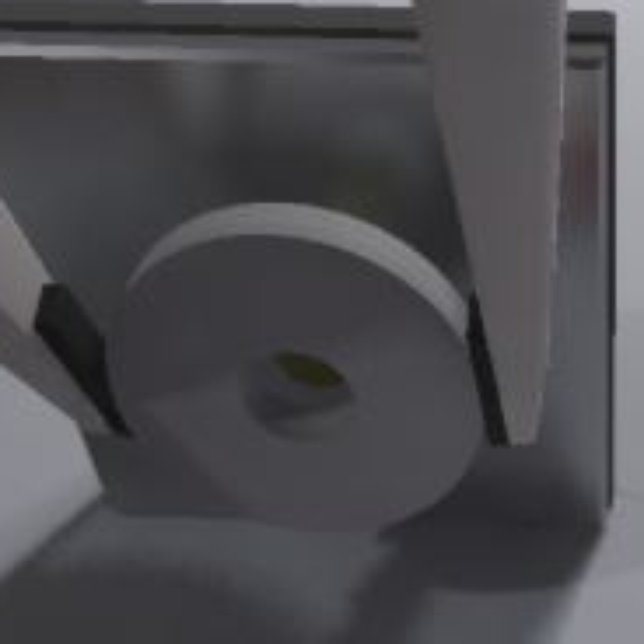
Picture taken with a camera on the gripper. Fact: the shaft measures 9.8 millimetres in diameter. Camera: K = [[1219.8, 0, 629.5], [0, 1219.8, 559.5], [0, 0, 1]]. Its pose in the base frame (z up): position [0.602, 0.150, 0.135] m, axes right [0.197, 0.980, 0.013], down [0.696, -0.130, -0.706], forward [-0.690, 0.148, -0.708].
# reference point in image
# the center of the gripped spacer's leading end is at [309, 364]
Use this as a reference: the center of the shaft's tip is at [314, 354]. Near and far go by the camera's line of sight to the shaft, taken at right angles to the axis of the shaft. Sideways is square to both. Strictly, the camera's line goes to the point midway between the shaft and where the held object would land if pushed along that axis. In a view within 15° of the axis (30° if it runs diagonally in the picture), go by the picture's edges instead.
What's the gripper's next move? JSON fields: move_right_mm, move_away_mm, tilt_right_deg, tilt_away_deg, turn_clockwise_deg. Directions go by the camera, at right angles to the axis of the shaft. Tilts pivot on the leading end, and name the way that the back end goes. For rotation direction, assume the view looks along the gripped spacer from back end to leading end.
{"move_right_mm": 0.2, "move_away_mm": 0.8, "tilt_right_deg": -1, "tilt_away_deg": 1, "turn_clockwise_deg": 0}
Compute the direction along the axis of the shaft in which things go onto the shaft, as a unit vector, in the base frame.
[-0.98, 0.22, 0.00]
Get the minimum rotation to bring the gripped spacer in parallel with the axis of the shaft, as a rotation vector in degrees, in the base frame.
[0, 0, -1]
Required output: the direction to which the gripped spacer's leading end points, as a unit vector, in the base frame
[-0.98, 0.20, 0.00]
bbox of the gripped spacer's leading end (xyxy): [124, 202, 488, 496]
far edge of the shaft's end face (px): [304, 384]
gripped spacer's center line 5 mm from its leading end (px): [301, 390]
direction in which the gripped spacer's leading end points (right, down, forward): [0.00, -0.71, 0.71]
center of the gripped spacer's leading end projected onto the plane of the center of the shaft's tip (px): [314, 349]
